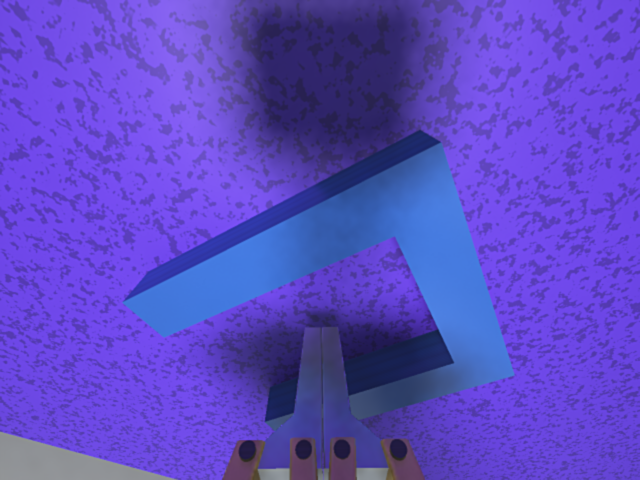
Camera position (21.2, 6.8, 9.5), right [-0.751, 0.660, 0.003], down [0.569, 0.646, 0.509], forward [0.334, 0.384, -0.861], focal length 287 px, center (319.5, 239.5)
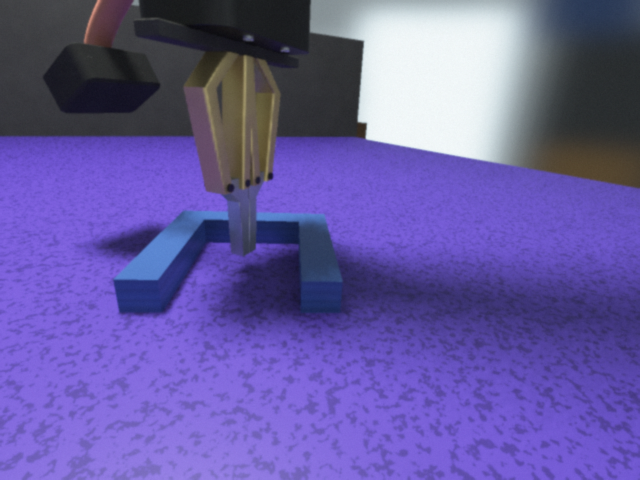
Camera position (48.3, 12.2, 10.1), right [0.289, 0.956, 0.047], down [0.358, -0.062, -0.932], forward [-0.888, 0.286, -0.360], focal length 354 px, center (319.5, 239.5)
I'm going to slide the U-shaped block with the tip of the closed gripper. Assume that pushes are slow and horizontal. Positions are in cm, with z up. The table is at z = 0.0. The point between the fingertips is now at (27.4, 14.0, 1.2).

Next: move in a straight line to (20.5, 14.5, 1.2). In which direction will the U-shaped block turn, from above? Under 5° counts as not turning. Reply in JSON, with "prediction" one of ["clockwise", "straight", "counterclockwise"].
{"prediction": "straight"}

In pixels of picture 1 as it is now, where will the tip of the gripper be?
(484, 250)

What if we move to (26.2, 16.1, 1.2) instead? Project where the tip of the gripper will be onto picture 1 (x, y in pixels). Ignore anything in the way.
(375, 348)

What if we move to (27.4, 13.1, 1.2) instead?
(306, 323)

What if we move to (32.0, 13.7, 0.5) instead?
(246, 363)

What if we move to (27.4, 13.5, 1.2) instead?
(313, 328)
